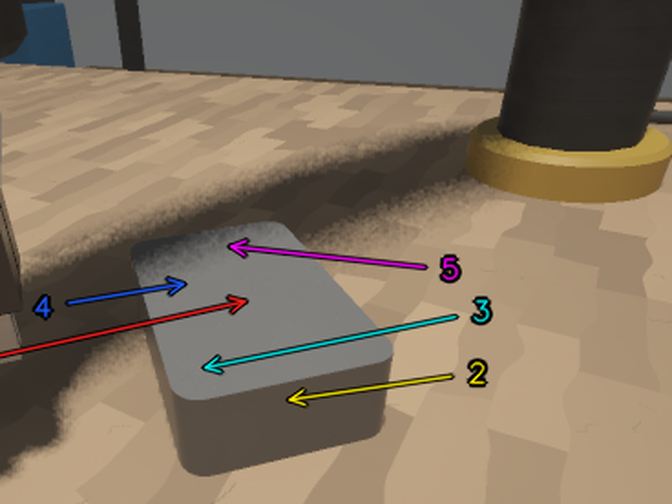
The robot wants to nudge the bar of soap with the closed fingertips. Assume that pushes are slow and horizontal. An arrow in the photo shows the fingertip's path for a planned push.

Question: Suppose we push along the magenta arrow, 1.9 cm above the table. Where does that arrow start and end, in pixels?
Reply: From (424, 267) to (231, 246)

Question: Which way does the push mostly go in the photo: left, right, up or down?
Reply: left

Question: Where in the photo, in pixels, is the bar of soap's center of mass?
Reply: (241, 324)

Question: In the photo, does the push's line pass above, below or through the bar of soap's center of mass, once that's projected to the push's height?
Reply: Above it

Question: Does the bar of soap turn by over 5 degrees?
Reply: Yes.
